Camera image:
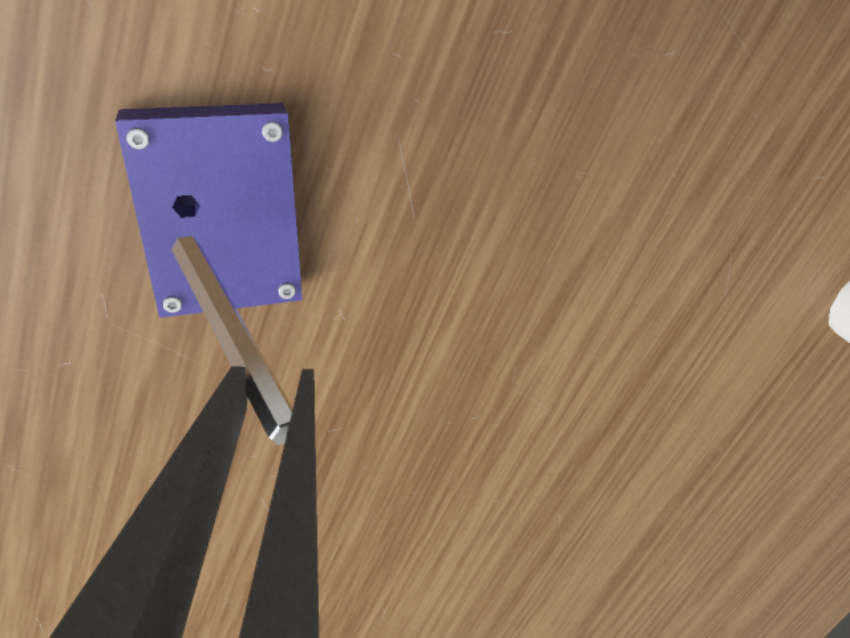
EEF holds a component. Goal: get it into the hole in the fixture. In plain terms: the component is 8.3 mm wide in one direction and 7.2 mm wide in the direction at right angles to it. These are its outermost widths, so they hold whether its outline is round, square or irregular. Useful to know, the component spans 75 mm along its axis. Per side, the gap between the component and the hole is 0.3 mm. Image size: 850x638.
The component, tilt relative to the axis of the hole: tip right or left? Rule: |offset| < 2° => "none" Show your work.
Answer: Tip at (185, 246)
50 mm back along its center line: (246, 359)
If it were straight, that would be at (184, 340)
The difference has a component of 63.8 px right
At about 4.38 px/mm, that's 63.8 / 4.38 = 14.6 mm
Its rear end leans asin(14.6 / 50) = 17° that way, so its tip points left
So: left

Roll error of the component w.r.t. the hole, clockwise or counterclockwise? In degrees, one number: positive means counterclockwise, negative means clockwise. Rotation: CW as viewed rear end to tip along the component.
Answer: -4

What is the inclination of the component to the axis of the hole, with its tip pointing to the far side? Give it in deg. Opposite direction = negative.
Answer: -9

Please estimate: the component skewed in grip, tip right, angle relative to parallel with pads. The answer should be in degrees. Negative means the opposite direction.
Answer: -30

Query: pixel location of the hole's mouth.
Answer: (186, 206)

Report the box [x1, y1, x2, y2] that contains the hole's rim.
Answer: [172, 195, 199, 217]

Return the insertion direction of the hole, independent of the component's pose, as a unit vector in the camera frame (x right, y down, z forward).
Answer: [-0.30, -0.53, 0.80]

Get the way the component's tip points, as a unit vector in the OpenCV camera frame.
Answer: [-0.52, -0.63, 0.57]

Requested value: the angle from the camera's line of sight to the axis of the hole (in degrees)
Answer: 22°

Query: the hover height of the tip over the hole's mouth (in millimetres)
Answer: 32.3 mm

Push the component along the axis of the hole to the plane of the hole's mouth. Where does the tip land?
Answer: (185, 203)
